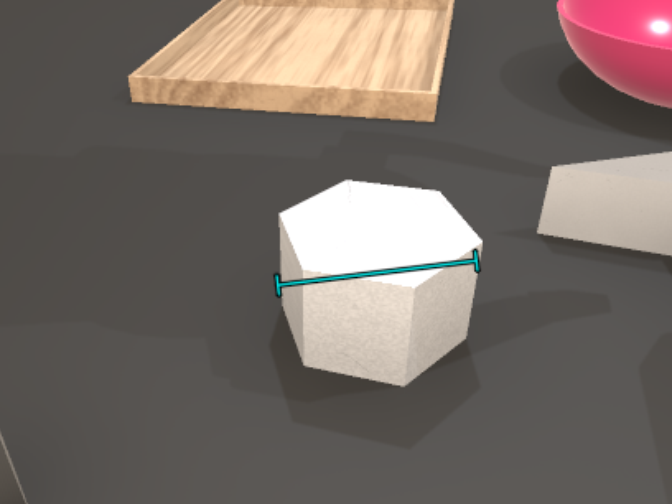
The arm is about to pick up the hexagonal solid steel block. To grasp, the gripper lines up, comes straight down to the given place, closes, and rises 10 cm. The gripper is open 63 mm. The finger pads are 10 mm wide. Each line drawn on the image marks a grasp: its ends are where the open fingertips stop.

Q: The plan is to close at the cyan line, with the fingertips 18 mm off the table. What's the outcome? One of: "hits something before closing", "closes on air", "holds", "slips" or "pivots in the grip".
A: holds
